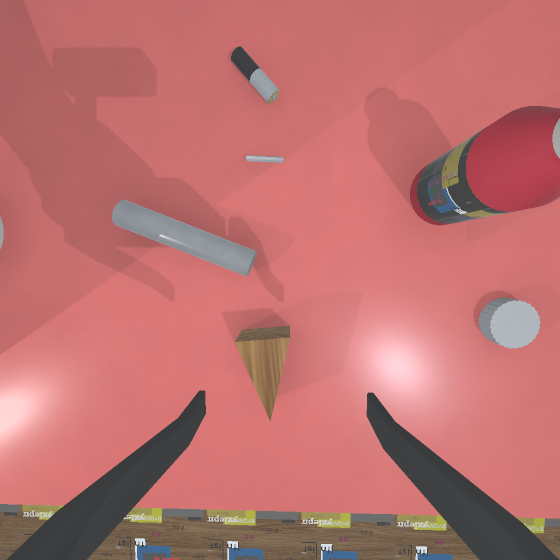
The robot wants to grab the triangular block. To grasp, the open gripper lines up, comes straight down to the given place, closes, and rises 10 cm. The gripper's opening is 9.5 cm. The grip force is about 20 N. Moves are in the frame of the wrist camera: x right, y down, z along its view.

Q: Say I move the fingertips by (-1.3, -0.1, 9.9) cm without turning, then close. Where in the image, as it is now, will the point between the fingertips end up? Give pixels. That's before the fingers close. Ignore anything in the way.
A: (269, 357)

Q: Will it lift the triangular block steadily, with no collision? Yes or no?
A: Yes

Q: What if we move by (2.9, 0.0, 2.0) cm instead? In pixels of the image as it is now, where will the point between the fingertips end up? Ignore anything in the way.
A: (329, 390)

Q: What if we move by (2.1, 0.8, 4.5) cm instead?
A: (312, 389)
